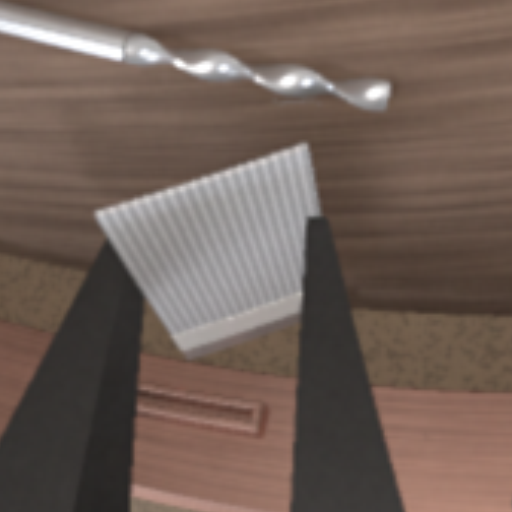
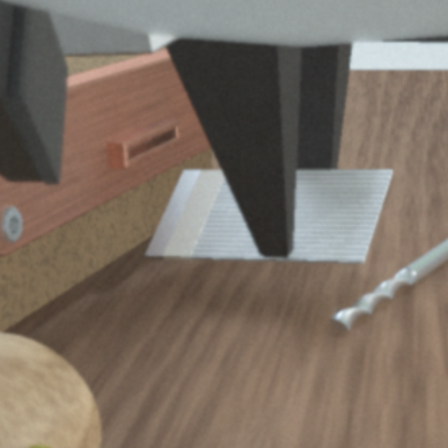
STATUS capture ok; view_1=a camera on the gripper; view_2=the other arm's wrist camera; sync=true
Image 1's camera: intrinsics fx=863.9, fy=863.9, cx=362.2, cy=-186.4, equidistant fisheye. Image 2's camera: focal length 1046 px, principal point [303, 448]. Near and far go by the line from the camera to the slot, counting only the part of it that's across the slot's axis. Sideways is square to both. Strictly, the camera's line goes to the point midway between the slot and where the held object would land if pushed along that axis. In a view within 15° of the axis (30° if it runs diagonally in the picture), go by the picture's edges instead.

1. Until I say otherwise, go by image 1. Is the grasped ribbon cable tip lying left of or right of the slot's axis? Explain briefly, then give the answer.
Tip at [263, 331], slot at [173, 401]
Gap along the axis ≈ 7.5 mm
Pushed straight in, it lands at [273, 351]
Its miss has a component of 111.3 px right
Scale that way ≈ 6.38 px/mm
Offset = 111.3 / 6.38 = 17.4 mm
Answer: Right
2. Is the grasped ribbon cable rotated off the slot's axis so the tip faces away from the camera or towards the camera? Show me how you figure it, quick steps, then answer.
Tip at [263, 331]
30 mm back along its center line: [226, 245]
If it were straight, that would be at [212, 227]
The difference has a component of 21.7 px towards the camera
At about 6.79 px/mm, that's 21.7 / 6.79 = 3.2 mm
Its rear end leans asin(3.2 / 30) = 6° that way, so its tip points away from the camera
Answer: Away
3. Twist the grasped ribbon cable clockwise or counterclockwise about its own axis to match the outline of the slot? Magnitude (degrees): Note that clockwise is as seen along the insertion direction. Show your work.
Across its tip, its midline runs from [187, 356] to [338, 304]
Matched to the slot, that would run from [186, 318] to [343, 342]
So it's rolled about 31° counterclockwise
Answer: Clockwise, 31°
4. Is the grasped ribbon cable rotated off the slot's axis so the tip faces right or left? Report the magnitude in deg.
0°
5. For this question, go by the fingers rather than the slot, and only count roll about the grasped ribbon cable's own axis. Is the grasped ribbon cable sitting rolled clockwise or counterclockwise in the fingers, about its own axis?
Counterclockwise
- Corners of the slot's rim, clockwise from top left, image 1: [102, 380], [252, 408], [249, 420], [98, 391]
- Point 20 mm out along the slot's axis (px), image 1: [130, 348]
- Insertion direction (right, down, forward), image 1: [0.12, 0.86, 0.50]
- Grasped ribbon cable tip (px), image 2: [165, 213]
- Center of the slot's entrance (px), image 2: [154, 143]
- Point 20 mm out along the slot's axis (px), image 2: [243, 147]
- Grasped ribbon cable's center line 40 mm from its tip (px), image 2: [351, 215]
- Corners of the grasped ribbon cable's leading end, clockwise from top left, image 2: [183, 170], [185, 174], [147, 259], [144, 255]
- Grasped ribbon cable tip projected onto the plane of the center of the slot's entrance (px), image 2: [132, 211]
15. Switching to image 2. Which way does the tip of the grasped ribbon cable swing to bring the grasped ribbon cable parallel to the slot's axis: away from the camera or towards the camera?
Towards
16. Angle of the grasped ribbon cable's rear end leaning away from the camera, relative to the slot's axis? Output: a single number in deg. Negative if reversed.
-5
